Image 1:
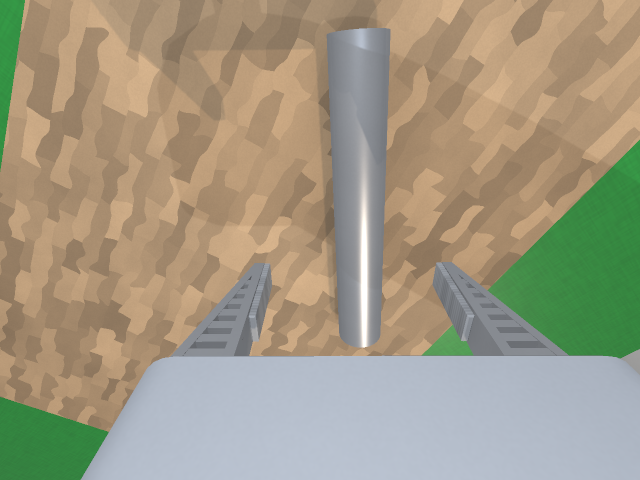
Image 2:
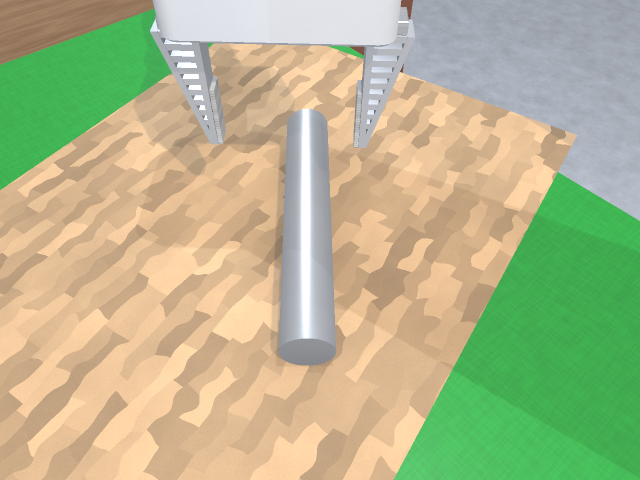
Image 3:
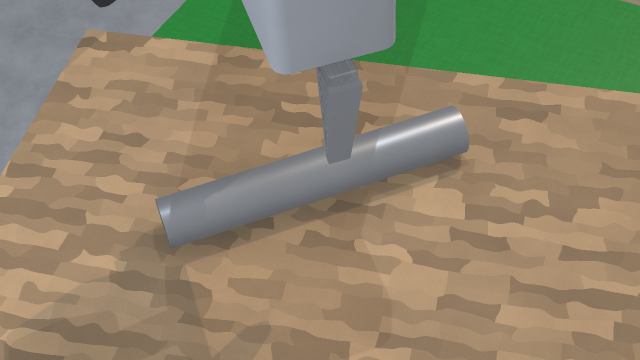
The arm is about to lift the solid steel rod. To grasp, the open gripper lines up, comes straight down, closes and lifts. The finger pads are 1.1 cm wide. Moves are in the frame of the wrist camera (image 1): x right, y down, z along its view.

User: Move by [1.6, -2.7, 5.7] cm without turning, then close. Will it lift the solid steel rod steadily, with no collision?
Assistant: Yes.
